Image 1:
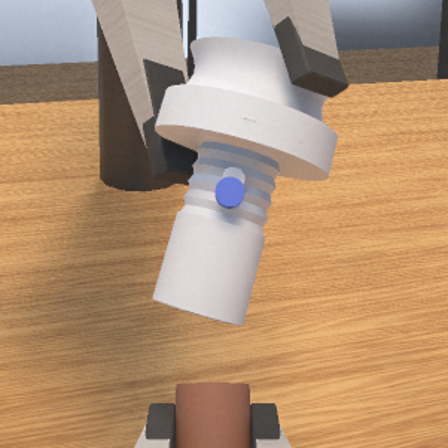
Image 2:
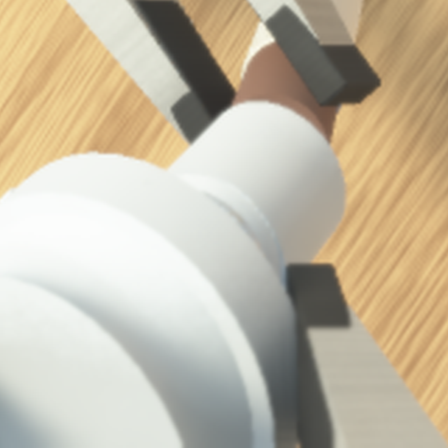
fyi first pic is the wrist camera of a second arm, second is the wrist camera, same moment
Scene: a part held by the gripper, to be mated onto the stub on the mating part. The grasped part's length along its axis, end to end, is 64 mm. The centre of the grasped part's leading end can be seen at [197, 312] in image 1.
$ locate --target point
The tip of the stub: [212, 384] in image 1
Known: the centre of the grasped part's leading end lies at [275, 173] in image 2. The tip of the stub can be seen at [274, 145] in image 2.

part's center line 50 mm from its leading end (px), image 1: [250, 118]
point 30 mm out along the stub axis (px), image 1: [212, 254]
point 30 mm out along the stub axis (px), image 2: [247, 239]
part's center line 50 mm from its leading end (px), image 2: [103, 372]
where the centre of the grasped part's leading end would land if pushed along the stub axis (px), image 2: [288, 128]
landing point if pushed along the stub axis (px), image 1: [196, 384]

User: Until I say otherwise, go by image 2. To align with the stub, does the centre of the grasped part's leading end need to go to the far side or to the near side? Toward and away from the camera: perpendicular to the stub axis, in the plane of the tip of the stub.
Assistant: far side

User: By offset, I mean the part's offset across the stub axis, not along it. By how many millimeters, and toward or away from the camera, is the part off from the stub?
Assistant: 3.6 mm toward the camera.

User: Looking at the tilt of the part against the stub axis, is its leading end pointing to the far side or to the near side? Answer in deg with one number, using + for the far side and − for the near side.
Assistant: -9

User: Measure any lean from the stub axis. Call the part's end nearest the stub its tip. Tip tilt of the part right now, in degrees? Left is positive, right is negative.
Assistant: -16°

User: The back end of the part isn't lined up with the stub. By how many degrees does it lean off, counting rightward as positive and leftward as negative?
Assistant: -16°

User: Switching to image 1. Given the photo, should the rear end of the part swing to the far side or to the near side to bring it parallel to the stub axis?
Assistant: far side

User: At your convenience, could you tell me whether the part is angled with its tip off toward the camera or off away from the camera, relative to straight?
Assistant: Away

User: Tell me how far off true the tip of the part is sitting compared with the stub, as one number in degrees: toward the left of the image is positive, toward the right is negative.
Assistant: 16°

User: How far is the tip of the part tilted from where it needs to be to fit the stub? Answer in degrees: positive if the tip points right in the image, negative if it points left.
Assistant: -16°
